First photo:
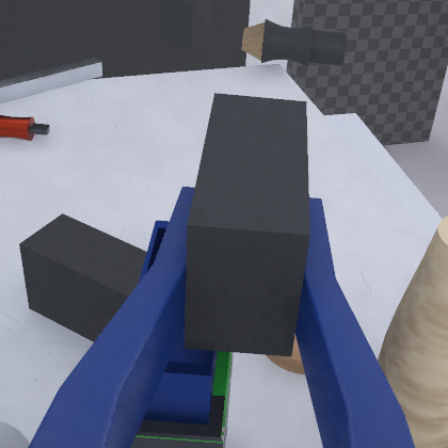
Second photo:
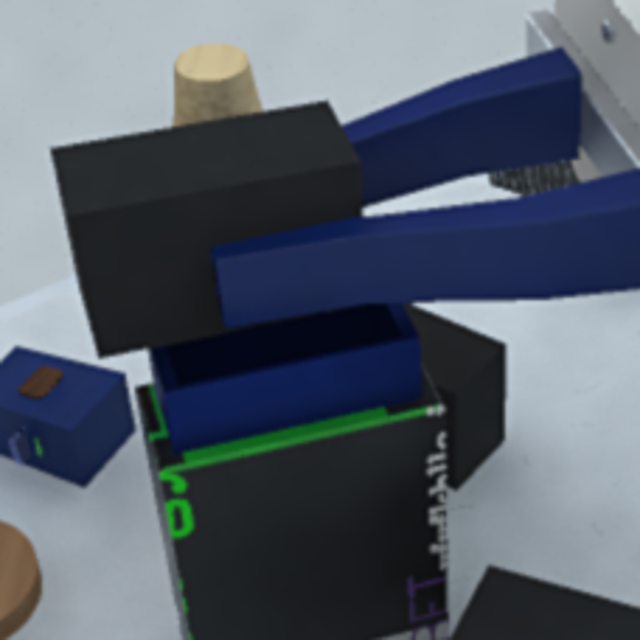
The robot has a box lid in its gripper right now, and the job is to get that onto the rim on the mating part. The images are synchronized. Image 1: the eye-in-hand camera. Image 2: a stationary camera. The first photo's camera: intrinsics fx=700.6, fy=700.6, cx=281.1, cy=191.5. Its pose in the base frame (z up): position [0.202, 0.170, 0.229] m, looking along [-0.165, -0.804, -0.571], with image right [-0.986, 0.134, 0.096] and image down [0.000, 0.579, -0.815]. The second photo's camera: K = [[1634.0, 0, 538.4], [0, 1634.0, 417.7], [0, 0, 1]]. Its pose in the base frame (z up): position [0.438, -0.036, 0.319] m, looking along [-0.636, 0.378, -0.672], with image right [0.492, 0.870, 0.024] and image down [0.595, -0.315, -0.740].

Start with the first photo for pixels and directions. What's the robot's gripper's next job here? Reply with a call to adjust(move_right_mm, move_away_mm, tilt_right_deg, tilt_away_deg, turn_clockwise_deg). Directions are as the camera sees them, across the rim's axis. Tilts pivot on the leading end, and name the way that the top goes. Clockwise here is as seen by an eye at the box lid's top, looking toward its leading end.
adjust(-15.5, -7.3, 0, 0, 0)

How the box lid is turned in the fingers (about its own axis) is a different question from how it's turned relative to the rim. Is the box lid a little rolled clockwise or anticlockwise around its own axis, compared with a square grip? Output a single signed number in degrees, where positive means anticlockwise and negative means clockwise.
0
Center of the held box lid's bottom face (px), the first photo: (245, 270)
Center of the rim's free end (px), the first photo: (180, 288)
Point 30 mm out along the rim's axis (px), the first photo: (181, 184)
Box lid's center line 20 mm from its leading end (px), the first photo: (251, 205)
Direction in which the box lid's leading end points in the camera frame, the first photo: [-0.10, 0.82, 0.57]
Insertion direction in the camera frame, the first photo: [-0.10, 0.82, 0.57]
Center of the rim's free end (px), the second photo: (282, 333)
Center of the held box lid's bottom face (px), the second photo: (223, 297)
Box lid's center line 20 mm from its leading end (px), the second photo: (213, 215)
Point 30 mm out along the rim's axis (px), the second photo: (268, 208)
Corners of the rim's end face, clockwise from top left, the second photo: (143, 330), (390, 279), (420, 337), (163, 393)
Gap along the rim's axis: 0.1 mm
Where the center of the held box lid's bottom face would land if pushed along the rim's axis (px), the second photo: (224, 297)
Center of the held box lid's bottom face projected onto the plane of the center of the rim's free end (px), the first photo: (245, 270)

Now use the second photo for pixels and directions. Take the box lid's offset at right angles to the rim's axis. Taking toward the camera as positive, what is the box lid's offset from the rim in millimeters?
-13.5 mm
